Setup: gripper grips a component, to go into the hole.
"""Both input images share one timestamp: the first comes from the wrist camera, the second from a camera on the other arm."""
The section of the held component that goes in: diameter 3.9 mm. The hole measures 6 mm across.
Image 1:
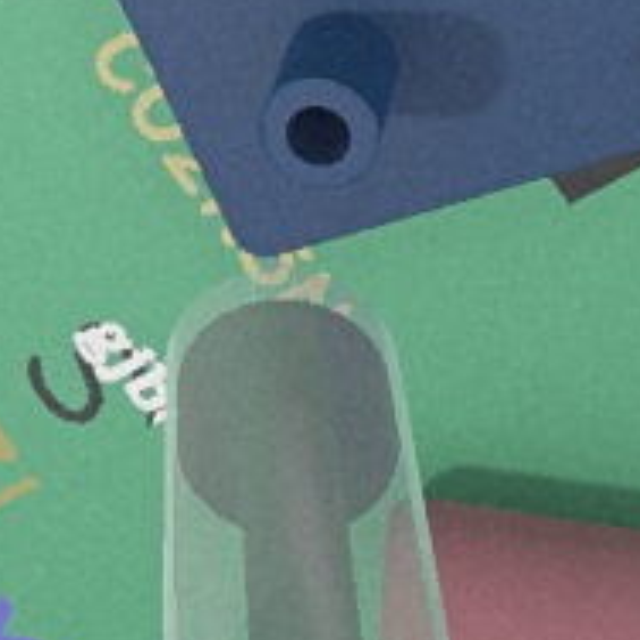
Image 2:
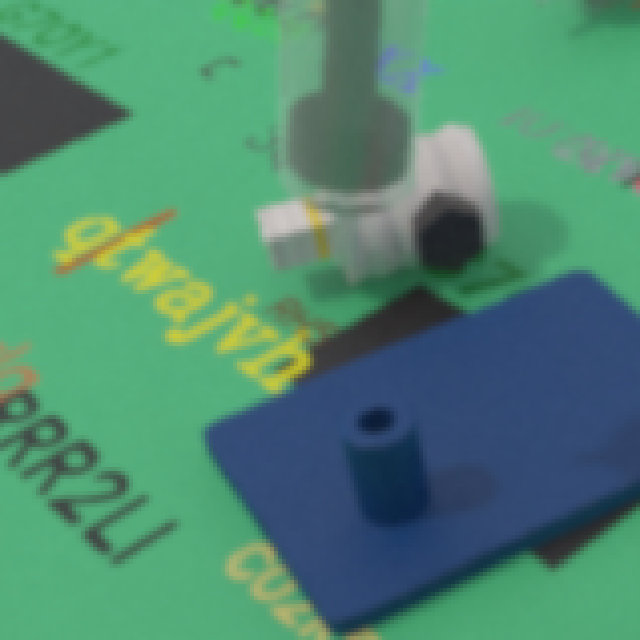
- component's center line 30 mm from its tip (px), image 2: (351, 51)
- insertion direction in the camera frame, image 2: [0.10, 0.73, 0.67]
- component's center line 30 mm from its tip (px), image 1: (295, 534)
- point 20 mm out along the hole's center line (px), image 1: (282, 245)
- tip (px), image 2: (344, 260)
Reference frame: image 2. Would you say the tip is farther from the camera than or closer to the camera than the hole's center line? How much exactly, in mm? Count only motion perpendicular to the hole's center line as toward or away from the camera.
farther, 1 mm
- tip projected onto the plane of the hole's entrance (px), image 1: (321, 124)
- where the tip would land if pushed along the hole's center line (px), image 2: (378, 414)
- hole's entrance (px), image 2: (376, 420)
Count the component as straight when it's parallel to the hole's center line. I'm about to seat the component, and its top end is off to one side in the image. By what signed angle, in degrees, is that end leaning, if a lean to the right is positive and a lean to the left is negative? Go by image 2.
12°
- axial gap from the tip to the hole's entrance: 27 mm
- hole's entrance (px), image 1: (318, 136)
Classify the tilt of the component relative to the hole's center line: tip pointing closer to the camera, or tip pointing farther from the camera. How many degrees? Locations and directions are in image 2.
farther, 3 degrees
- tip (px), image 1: (272, 274)
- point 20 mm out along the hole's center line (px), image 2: (351, 306)
